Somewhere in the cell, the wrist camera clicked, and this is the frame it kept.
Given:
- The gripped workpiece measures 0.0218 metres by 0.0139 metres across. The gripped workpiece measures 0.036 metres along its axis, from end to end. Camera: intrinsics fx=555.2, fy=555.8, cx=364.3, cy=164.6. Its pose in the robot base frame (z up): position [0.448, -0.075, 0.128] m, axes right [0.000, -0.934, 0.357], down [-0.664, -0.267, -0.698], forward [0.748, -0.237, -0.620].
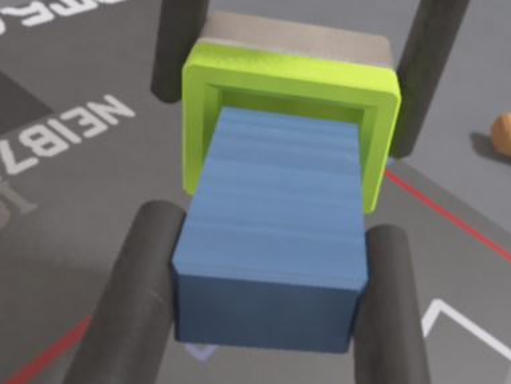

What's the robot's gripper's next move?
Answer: It's lined up and straight, so guide it straight in.

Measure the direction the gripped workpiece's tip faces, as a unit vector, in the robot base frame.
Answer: [0.99, 0.01, -0.11]

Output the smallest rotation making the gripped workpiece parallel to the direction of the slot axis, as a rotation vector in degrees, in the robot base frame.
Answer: [0, 0, 0]

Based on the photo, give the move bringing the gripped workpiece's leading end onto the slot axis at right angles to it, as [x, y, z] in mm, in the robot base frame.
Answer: [0.0, 0.0, 0.0]
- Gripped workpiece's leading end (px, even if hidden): (287, 147)
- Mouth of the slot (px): (287, 146)
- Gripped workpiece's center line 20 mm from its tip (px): (277, 226)
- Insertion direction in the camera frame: [-0.05, -0.58, 0.81]
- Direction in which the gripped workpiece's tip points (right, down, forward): [-0.05, -0.58, 0.81]
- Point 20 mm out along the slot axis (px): (277, 225)

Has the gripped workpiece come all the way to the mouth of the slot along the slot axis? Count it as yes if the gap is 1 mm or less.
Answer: Yes
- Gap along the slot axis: 0.02 cm
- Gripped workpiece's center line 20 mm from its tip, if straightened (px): (277, 226)
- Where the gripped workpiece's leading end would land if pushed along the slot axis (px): (287, 146)
